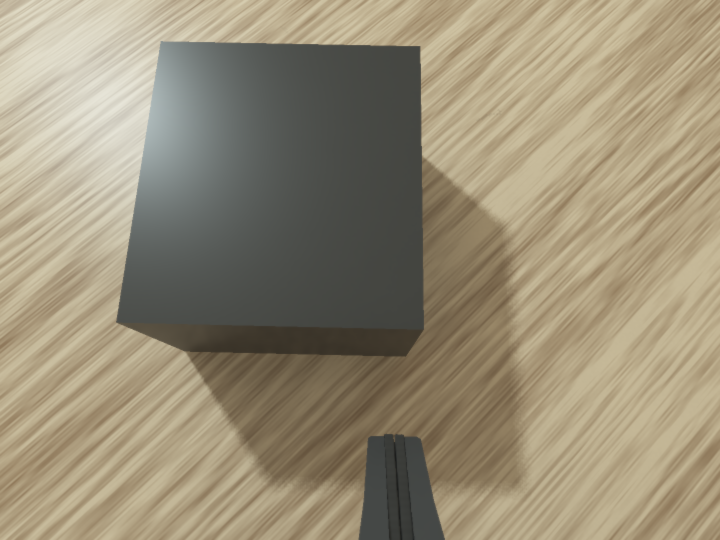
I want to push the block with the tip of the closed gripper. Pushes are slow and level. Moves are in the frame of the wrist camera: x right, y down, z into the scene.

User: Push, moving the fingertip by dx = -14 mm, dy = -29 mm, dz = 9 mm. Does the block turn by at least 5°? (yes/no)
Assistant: no

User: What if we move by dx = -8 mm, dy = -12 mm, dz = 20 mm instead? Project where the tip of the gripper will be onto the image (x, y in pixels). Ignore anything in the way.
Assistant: (349, 363)
